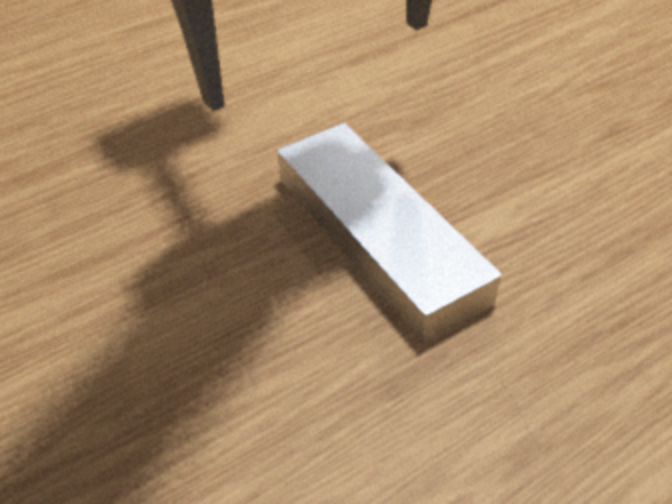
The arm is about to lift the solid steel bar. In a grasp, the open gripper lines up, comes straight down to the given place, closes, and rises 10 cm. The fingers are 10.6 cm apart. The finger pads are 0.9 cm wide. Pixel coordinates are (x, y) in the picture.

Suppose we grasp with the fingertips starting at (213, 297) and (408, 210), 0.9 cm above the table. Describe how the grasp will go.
A finger hits the solid steel bar on the way in.
